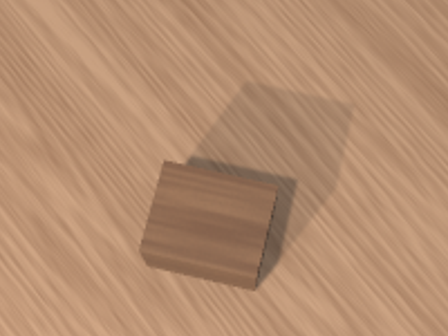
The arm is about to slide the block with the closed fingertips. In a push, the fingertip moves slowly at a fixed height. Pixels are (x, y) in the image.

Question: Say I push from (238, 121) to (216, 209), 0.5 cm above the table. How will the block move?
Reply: It slides along with almost no turn.
